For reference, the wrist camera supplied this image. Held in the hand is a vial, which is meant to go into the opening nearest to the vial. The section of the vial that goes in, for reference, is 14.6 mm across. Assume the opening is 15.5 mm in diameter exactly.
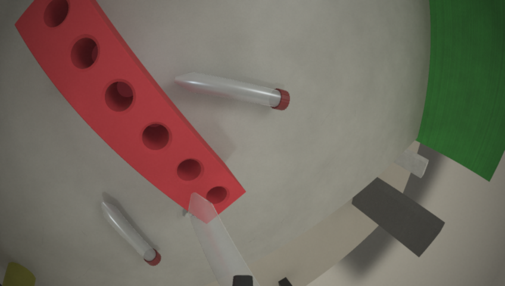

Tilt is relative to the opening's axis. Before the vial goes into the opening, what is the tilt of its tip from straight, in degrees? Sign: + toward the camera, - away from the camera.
+5°

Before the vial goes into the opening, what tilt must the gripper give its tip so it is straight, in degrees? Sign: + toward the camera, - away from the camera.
-5°

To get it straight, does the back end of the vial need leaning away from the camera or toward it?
Toward the camera

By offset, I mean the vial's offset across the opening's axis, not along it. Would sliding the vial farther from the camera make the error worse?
Yes

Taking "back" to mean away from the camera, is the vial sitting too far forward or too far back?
too far back
